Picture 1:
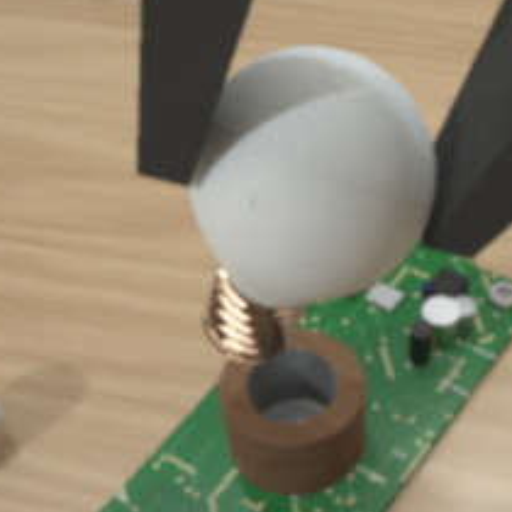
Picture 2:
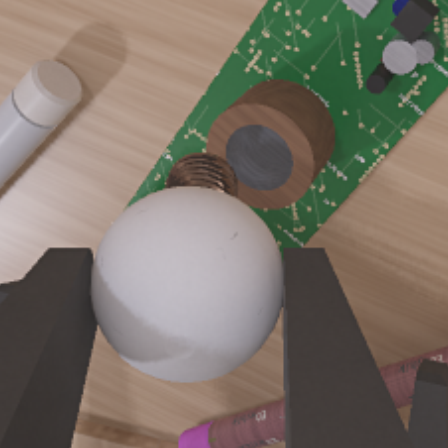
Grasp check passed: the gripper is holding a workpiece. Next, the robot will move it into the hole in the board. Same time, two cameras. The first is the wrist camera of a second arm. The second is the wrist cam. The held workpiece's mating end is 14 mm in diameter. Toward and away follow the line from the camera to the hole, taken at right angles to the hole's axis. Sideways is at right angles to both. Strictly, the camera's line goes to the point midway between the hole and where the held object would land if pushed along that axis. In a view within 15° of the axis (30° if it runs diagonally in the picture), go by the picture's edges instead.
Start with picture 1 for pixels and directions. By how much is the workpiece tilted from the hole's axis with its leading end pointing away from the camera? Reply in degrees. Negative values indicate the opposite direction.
6
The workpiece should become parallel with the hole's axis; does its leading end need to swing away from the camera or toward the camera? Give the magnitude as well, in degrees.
toward, 6 degrees
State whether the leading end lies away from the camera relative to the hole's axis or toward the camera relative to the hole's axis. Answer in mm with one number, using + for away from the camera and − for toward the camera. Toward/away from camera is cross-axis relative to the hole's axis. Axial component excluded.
1.1
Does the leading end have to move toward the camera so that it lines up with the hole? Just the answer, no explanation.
yes
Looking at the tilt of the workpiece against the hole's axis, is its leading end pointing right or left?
left
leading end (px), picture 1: [245, 327]
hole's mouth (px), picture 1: [291, 384]
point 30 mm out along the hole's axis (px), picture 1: [277, 252]
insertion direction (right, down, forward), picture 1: [0.04, 0.58, 0.81]
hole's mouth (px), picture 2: [258, 158]
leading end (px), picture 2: [202, 181]
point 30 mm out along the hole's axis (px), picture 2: [195, 228]
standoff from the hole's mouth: 14.2 mm
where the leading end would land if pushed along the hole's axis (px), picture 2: [231, 152]
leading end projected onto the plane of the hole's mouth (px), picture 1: [254, 384]
